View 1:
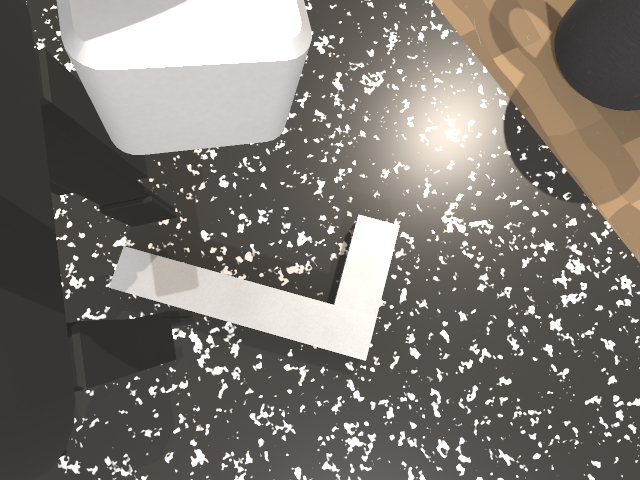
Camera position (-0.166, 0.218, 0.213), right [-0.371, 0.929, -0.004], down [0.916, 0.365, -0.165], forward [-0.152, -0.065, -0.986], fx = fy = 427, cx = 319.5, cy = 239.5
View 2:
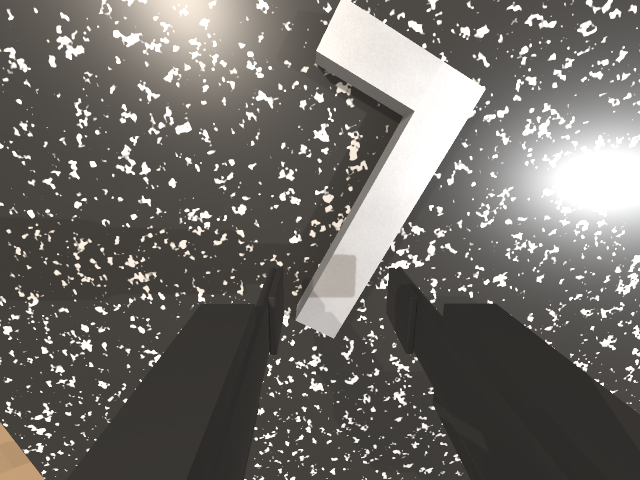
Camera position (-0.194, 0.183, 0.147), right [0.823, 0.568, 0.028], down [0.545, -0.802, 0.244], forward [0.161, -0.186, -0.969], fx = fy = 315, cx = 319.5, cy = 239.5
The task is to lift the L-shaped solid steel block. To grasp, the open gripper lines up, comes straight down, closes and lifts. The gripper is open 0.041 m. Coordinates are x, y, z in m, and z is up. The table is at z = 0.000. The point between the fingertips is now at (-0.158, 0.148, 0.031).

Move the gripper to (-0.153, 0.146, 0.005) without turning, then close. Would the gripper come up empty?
No.

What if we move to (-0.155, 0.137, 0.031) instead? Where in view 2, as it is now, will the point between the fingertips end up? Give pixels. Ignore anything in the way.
(326, 314)
